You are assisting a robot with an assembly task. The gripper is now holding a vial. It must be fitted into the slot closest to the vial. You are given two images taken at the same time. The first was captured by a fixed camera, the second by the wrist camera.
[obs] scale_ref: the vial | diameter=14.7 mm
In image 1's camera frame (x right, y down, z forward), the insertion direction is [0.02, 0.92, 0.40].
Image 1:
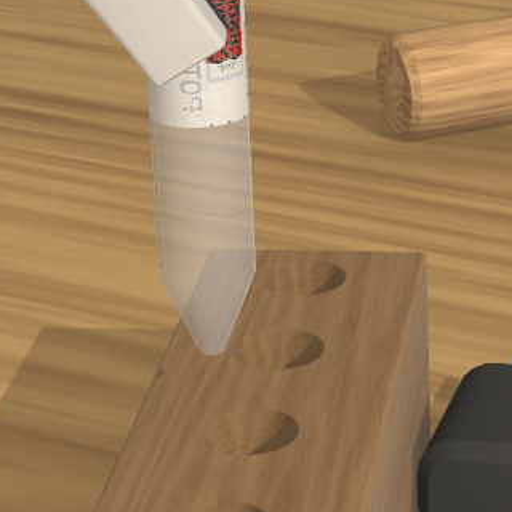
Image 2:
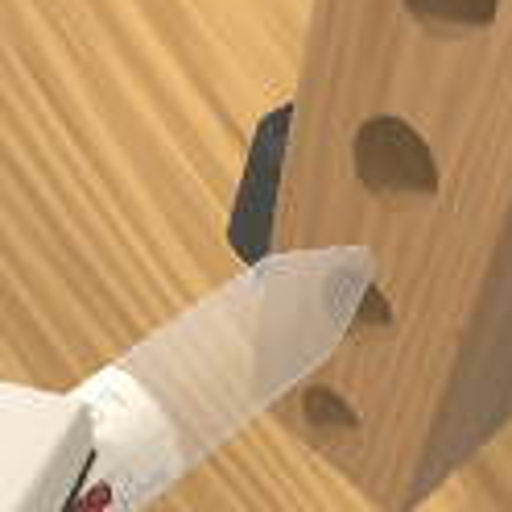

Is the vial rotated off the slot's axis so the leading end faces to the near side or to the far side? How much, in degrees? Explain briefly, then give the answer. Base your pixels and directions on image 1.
Leading end at [212, 350]
30 mm back along its center line: [202, 167]
If it were straight, that would be at [200, 170]
The difference has a component of 3.4 px to the far side
At about 2.4 px/mm, that's 3.4 / 2.4 = 1.4 mm
Its tail end leans asin(1.4 / 30) = 3° that way, so its leading end points to the near side
=> 3° to the near side
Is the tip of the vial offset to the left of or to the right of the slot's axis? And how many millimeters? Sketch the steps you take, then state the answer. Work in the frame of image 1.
Leading end at [212, 350], slot at [249, 431]
Gap along the axis ≈ 10.8 mm
Pushed straight in, it lands at [216, 412]
Its miss has a component of 32.6 px left
Scale that way ≈ 6.44 px/mm
Offset = 32.6 / 6.44 = 5.1 mm
=> 5.1 mm left
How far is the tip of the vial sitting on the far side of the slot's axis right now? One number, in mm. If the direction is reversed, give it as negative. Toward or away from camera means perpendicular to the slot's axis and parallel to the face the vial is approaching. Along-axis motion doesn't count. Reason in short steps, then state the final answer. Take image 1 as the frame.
Image 1: leading end at [212, 350], slot at [249, 431]
Image 2: leading end at [366, 257], slot at [394, 167]
Let g be the gap along the axis, d the offset away from image 1's camera, and s the offset to the right in image 1
s ≈ -5.1 mm
In image 1 it looks 12.9 mm out along the axis: 0.89 g + 0.47 d = 12.9
In image 2 it looks 8.6 mm across the axis (down is positive): 0.72 d - 0.69 s = 8.6
Solving: g = 10.8 mm, d = 7.1 mm
=> 7.1
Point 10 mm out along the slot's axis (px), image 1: [246, 373]
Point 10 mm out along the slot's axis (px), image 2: [344, 195]
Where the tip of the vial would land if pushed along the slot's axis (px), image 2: [418, 223]
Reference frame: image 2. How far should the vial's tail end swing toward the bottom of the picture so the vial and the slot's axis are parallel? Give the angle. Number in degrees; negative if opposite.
-2
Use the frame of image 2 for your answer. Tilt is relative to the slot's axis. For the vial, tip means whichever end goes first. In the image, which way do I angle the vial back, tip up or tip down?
Tip down
